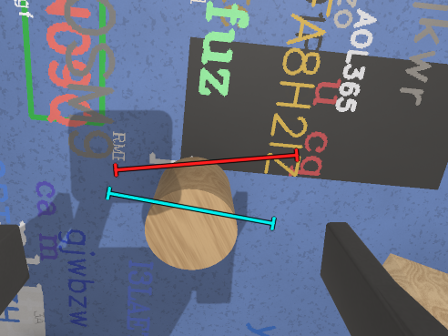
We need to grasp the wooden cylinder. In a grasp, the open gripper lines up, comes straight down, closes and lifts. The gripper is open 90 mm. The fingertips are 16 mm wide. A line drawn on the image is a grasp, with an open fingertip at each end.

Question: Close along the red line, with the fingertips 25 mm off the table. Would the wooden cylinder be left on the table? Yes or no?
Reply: Yes
